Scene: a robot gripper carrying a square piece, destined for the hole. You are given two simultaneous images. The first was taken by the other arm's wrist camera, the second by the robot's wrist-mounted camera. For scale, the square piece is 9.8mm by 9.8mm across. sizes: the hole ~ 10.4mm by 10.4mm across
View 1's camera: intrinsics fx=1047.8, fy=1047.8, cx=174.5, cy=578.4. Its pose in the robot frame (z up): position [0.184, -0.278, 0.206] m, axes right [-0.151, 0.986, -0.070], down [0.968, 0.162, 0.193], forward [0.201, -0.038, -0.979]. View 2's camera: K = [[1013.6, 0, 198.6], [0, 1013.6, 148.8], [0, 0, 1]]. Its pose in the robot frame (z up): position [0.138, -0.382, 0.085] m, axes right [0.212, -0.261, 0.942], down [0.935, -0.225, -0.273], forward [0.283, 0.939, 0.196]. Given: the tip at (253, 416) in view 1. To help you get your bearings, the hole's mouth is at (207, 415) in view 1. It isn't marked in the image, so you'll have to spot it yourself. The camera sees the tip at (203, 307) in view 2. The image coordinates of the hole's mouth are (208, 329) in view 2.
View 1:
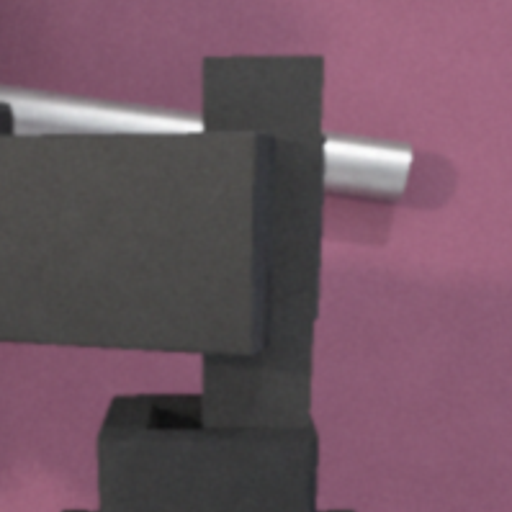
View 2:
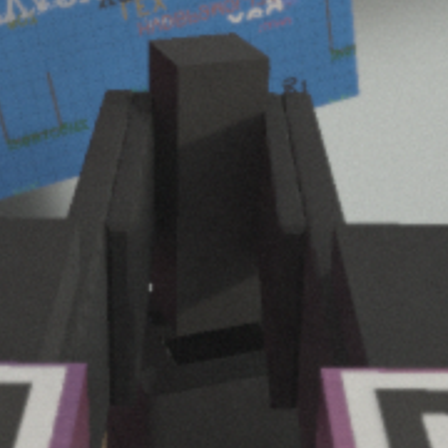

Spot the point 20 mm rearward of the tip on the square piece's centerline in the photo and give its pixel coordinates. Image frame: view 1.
(257, 194)
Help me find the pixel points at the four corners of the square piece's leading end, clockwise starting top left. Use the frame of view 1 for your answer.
(202, 405), (299, 404), (309, 428), (202, 429)
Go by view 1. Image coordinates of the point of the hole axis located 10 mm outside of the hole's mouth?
(207, 310)
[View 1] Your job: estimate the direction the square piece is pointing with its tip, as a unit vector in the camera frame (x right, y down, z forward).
[0.01, 0.93, 0.38]
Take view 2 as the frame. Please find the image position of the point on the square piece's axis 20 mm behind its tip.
(206, 144)
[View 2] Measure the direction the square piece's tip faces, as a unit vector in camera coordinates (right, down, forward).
[-0.01, 0.93, 0.37]
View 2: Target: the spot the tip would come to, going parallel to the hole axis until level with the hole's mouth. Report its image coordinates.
(203, 308)
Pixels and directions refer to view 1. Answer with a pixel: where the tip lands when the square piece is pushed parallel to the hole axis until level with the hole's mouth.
(253, 417)
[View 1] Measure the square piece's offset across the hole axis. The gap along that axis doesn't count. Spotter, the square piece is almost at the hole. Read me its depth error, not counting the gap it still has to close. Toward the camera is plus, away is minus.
+1 mm
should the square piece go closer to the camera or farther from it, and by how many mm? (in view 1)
farther from the camera, 1 mm
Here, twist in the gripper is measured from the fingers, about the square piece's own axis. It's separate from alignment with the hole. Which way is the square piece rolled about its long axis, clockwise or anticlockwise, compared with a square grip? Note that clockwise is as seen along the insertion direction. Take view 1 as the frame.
Anticlockwise
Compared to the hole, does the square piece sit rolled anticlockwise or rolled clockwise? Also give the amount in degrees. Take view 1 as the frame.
Anticlockwise, 1°
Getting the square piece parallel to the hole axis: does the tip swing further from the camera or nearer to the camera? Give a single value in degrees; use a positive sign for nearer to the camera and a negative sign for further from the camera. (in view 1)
0
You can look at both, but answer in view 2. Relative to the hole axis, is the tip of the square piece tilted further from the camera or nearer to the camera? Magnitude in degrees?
0°
